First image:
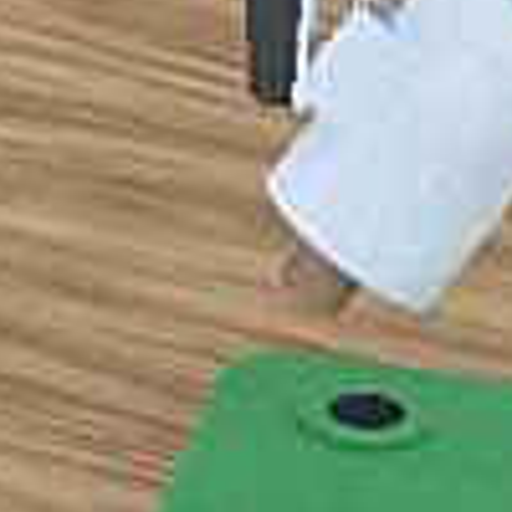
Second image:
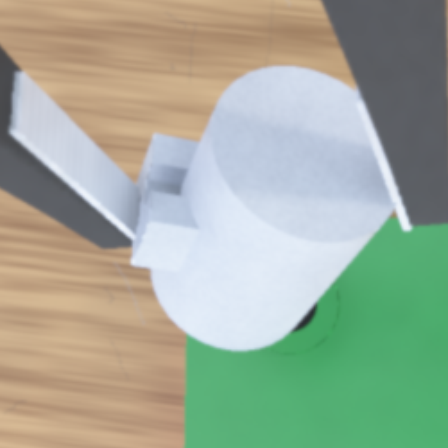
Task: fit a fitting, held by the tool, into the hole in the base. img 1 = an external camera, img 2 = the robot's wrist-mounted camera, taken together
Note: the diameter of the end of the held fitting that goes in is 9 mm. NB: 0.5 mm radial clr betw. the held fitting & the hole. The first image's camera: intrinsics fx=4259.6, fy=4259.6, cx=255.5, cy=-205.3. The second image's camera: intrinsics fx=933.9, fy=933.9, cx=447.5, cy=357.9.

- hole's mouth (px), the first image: (366, 411)
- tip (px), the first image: (306, 295)
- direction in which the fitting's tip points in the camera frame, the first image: [-0.60, 0.78, 0.17]
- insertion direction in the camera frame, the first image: [-0.05, 0.95, 0.32]
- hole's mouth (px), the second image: (290, 305)
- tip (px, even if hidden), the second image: (219, 297)
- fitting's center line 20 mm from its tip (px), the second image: (252, 244)
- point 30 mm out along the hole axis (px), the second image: (239, 263)
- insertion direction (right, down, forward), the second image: [0.09, 0.16, 0.98]
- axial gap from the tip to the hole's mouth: 15 mm
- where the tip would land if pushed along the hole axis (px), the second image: (246, 315)
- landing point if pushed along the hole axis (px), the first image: (299, 408)

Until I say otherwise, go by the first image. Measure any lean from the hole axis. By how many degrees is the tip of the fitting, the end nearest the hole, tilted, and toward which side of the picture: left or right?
34° to the left

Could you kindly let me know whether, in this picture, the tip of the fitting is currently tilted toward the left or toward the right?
The tip is tilted toward the left.

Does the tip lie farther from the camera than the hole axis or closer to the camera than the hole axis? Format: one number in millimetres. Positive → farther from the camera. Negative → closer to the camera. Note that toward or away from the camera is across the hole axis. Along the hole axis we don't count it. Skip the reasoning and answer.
0

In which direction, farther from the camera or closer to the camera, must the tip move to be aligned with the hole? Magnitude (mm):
0 mm

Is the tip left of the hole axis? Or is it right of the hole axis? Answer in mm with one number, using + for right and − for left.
-8

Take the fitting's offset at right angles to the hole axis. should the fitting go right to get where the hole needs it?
yes

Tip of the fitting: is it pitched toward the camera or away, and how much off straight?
Toward, 8°

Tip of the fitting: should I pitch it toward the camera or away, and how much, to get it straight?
Away, 8°

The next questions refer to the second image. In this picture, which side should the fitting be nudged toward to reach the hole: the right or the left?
It should be nudged toward the right.
